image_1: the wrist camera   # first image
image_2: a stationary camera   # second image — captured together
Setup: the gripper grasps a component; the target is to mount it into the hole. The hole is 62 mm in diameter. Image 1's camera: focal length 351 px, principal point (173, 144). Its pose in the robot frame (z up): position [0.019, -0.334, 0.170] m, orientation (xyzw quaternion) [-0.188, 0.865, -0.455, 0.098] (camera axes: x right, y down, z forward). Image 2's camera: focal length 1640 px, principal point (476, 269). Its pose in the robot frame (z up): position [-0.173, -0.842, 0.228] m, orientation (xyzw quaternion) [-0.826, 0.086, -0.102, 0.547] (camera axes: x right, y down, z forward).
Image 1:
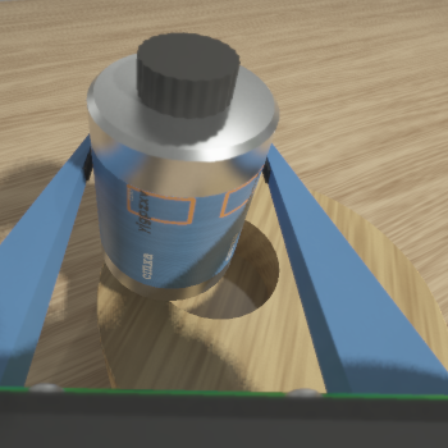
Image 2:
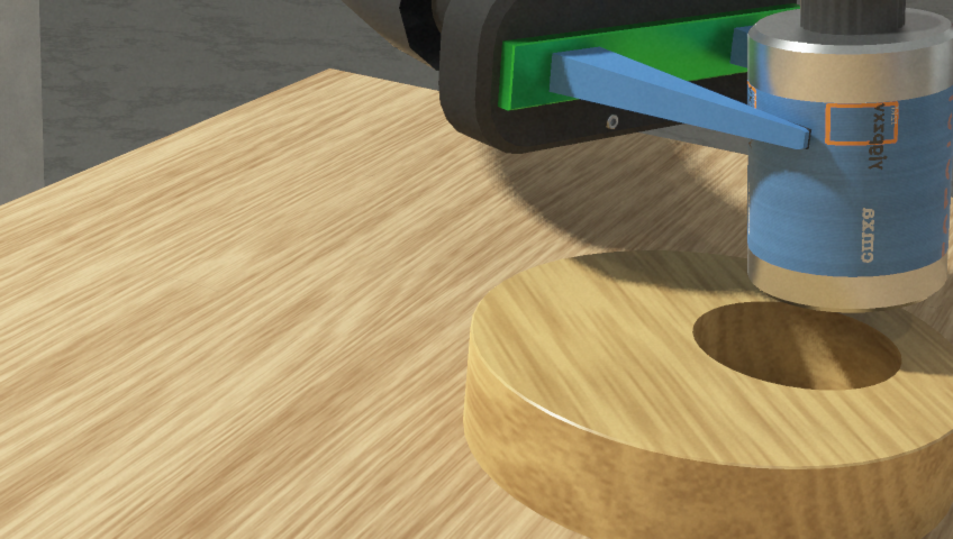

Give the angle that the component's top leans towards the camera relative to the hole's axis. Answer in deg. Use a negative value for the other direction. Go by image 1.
6.0
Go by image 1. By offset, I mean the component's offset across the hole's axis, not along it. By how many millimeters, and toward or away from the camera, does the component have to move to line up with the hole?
4 mm away from the camera.
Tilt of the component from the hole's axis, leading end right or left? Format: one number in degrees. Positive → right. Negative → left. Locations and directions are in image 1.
-4.9
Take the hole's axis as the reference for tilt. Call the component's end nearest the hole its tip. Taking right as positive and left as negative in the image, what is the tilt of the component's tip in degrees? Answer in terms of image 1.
-4.9°
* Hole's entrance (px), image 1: (213, 256)
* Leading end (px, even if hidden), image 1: (167, 238)
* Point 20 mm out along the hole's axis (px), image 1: (216, 228)
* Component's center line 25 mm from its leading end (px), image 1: (171, 202)
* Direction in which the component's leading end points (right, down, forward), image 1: [-0.08, 0.75, 0.65]
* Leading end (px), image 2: (845, 279)
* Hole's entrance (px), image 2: (796, 343)
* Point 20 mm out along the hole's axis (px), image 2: (806, 281)
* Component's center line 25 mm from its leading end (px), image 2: (847, 200)
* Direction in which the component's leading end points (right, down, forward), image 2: [0.06, 0.94, 0.34]
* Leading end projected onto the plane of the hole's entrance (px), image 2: (837, 325)
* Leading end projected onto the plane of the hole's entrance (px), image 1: (167, 260)
